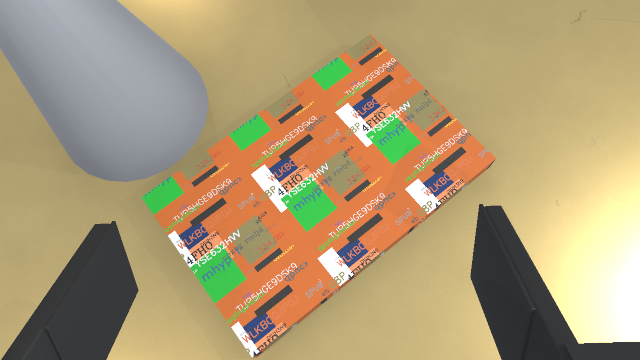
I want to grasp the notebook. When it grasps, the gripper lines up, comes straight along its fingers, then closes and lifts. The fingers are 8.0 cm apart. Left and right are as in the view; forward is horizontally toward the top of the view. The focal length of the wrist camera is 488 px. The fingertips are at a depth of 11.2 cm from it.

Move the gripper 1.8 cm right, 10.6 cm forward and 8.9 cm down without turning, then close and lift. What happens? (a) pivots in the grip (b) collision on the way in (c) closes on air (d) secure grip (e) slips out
c
